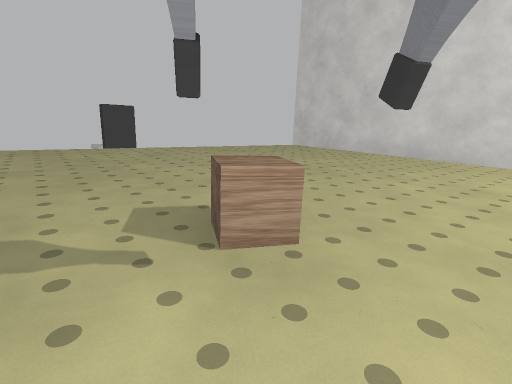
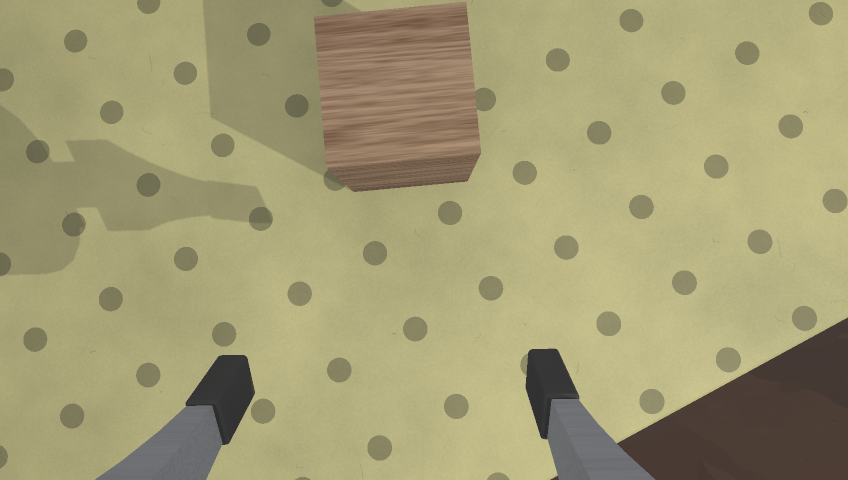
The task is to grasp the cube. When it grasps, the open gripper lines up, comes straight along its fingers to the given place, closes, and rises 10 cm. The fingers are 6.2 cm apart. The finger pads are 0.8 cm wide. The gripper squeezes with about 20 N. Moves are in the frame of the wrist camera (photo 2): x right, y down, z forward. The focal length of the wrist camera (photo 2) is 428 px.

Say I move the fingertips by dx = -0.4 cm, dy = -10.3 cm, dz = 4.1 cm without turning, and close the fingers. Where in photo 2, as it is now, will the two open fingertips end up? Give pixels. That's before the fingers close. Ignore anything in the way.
(290, 13) and (483, 7)

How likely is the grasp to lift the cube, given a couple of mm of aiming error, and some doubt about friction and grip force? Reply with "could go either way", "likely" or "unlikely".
likely

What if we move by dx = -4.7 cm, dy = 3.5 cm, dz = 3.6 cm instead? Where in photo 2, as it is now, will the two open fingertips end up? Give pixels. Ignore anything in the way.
(148, 449) and (347, 446)

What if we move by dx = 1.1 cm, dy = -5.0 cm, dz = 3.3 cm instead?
(332, 175) and (538, 170)
